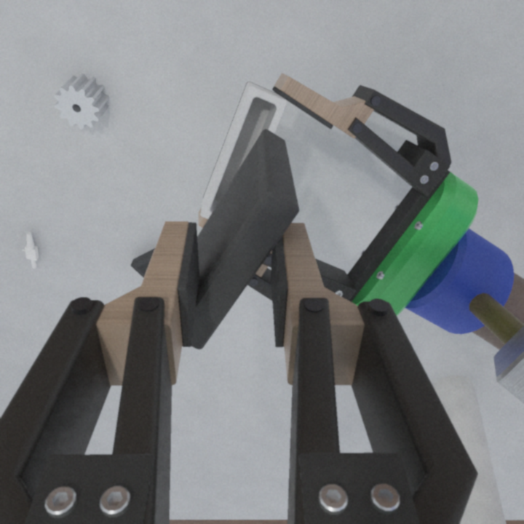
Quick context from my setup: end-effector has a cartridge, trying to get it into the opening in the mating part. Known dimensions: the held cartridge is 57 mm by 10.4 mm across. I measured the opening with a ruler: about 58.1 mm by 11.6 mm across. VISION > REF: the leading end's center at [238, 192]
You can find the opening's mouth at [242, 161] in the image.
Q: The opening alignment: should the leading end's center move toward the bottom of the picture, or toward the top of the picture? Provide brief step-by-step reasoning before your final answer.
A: Leading end at [238, 192], opening at [242, 161]
Gap along the axis ≈ 32.6 mm
Pushed straight in, it lands at [236, 174]
Its miss has a component of 12.8 px toward the bottom of the picture
Scale that way ≈ 2.12 px/mm
Offset = 12.8 / 2.12 = 6.0 mm
So: Up
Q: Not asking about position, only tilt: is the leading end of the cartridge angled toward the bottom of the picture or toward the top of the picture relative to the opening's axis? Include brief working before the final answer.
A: Leading end at [238, 192]
50 mm back along its center line: [234, 248]
If it were straight, that would be at [242, 235]
The difference has a component of 12.8 px toward the bottom of the picture
At about 2.91 px/mm, that's 12.8 / 2.91 = 4.4 mm
Its tail end leans asin(4.4 / 50) = 5° that way, so its leading end points toward the top of the picture
So: Up
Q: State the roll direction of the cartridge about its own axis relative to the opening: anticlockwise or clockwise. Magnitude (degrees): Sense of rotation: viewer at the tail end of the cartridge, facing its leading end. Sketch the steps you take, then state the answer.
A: Across its leading end, its midline runs from [229, 187] to [247, 197]
Matched to the opening, that would run from [229, 189] to [247, 196]
So it's rolled about 9° clockwise
So: 9° clockwise
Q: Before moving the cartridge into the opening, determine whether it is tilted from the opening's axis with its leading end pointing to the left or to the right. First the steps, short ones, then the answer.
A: Leading end at [238, 192]
50 mm back along its center line: [234, 248]
If it were straight, that would be at [242, 235]
The difference has a component of 8.2 px to the left
At about 3.13 px/mm, that's 8.2 / 3.13 = 2.6 mm
Its tail end leans asin(2.6 / 50) = 3° that way, so its leading end points to the right
So: Right
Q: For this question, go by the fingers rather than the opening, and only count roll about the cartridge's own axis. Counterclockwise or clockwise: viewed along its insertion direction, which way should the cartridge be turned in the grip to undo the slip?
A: It should be turned counterclockwise in the grip.
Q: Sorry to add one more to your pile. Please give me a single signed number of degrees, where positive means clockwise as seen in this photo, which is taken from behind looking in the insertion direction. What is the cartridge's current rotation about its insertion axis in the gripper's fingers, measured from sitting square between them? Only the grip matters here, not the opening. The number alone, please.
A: 30
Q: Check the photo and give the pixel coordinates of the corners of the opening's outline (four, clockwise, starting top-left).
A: [254, 95], [278, 105], [231, 220], [208, 212]
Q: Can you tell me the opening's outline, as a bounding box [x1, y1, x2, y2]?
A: [208, 95, 278, 220]
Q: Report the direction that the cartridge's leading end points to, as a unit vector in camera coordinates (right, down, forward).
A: [-0.01, -0.48, 0.88]
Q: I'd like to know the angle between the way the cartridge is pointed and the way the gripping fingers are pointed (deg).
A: 7
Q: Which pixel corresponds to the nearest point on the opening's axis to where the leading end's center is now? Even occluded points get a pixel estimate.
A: [244, 178]
